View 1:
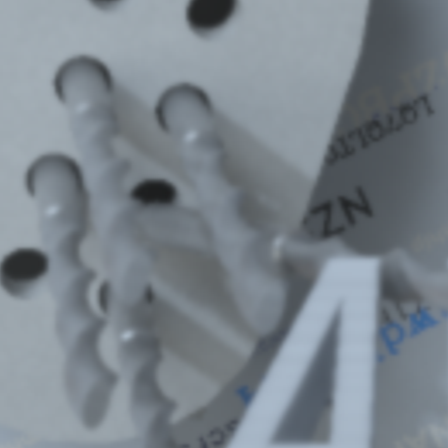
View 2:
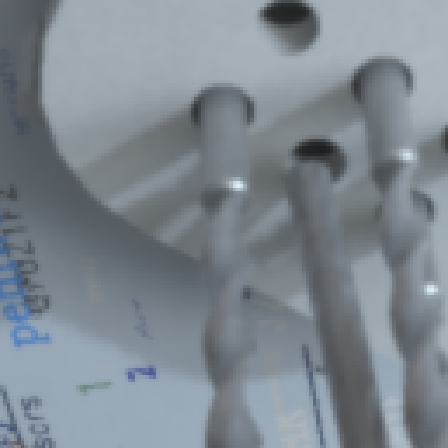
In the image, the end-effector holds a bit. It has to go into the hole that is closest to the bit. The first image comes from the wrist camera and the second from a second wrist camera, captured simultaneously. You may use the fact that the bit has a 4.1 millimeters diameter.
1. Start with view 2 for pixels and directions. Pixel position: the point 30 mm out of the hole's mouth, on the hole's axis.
(338, 386)
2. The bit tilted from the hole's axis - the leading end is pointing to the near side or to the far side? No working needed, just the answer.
near side
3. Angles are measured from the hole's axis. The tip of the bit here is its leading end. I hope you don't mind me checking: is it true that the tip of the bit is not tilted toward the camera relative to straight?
No
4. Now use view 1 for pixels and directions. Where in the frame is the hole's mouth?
(154, 204)
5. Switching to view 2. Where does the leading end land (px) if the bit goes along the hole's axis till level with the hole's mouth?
(304, 159)
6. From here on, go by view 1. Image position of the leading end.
(154, 223)
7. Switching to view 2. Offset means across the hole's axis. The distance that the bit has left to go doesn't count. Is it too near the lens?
Yes
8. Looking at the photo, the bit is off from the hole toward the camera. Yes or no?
Yes
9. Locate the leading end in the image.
(305, 172)
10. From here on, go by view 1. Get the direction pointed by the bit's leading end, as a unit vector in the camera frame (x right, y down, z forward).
[-0.52, -0.09, 0.85]
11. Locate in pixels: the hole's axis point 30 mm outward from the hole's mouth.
(193, 323)
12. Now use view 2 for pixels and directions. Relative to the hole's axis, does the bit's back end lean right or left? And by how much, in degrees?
right, 6 degrees
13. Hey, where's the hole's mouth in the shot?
(316, 163)
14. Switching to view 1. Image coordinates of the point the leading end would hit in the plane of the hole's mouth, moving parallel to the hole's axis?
(152, 216)
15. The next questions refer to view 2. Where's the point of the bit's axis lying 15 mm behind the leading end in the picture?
(337, 317)
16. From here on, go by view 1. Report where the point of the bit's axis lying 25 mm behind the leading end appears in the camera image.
(269, 247)
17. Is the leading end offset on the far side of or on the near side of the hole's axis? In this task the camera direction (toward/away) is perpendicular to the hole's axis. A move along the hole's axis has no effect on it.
far side
